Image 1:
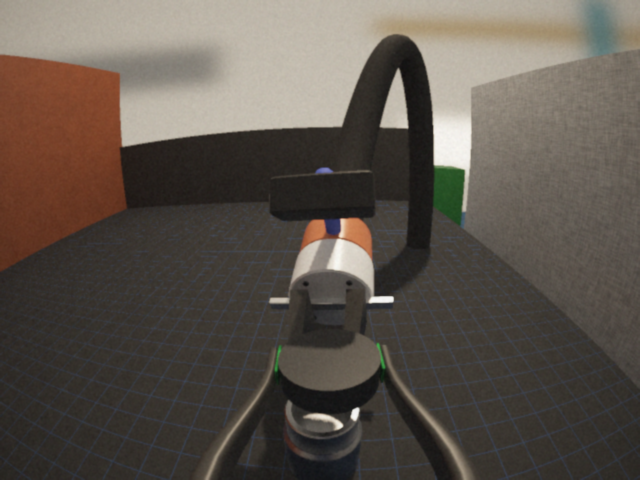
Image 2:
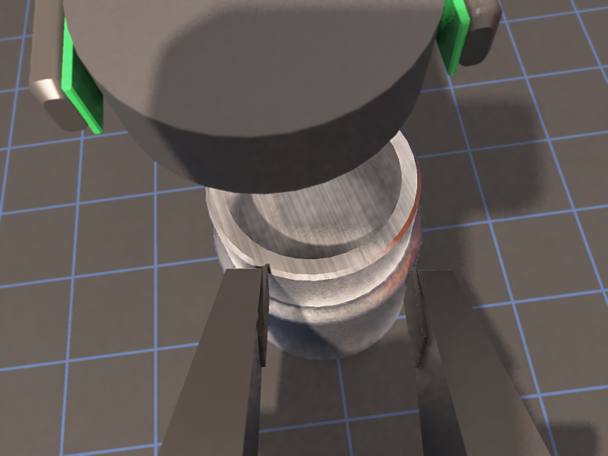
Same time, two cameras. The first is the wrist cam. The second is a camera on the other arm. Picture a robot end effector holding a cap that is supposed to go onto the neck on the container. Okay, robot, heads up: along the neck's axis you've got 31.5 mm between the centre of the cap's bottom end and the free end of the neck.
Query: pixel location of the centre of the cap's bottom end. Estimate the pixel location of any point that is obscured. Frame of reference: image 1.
(330, 379)

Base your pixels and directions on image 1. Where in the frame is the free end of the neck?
(322, 408)

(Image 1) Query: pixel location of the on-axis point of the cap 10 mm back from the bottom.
(329, 365)

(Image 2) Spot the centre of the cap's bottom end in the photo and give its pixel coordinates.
(266, 51)

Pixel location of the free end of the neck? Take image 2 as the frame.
(311, 176)

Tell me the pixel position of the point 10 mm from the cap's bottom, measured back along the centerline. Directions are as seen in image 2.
(259, 4)

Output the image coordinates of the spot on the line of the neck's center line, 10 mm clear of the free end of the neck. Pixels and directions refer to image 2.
(308, 150)

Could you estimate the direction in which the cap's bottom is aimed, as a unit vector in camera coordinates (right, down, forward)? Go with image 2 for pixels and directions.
[0.03, 0.36, 0.93]

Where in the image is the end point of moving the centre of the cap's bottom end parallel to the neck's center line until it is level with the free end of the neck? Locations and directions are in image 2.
(285, 156)

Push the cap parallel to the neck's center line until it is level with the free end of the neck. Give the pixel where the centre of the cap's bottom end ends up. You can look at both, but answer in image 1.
(330, 415)

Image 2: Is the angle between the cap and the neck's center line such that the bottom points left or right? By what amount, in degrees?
1.5 degrees left

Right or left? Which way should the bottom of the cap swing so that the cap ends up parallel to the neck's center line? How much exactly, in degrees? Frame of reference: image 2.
1.5 degrees right

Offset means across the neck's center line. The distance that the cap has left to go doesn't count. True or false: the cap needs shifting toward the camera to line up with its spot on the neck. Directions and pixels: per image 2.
True

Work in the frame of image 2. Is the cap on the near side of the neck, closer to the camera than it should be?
No

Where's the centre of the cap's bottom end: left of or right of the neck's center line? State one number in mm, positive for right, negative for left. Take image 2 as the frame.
-4.8

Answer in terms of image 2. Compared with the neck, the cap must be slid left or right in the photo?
Right

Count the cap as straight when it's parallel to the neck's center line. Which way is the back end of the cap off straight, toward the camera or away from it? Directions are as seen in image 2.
Toward the camera, by 3.6°.

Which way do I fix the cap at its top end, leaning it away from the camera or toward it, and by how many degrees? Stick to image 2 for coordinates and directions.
Away from the camera, 3.6°

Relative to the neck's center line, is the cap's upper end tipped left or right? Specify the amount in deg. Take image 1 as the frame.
1.5 degrees left

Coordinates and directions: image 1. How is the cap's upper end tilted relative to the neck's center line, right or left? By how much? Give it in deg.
1.5 degrees left
